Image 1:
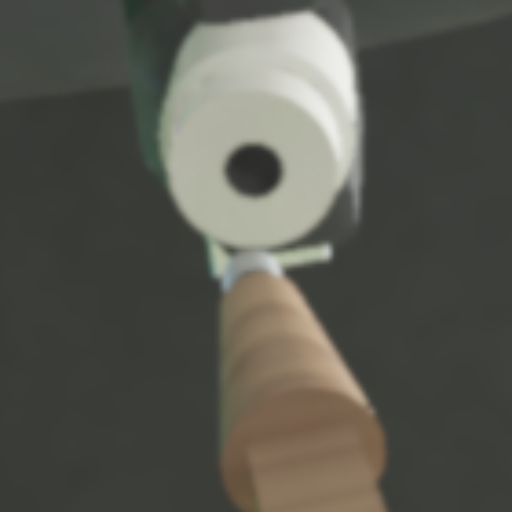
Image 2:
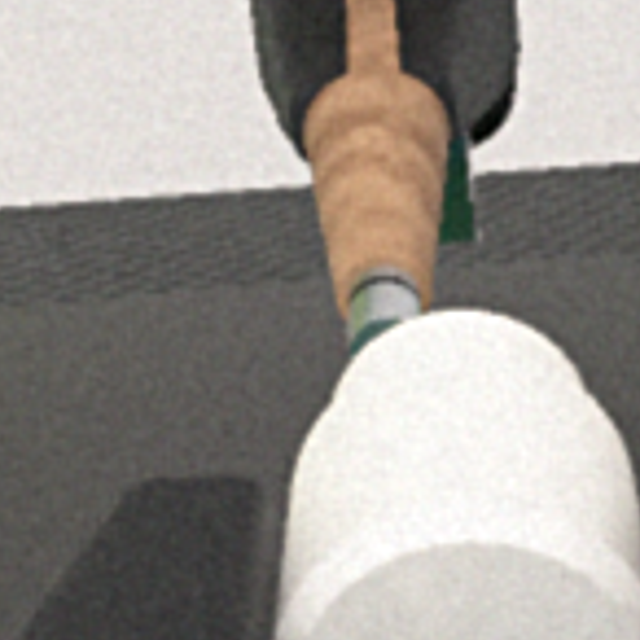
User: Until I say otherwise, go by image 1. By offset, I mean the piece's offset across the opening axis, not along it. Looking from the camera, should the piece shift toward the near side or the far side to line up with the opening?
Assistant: Near side

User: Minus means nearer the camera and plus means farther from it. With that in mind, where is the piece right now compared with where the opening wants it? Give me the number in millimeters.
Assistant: +4.2 mm

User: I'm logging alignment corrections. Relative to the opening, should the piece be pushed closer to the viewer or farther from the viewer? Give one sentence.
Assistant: It should be pushed closer to the viewer.

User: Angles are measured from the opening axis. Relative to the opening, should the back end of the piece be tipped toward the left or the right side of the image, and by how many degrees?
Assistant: Toward the left side, 10 degrees

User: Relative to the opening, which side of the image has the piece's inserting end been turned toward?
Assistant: Left

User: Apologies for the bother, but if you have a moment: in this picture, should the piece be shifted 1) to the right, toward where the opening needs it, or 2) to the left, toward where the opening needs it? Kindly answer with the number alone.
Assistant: 2
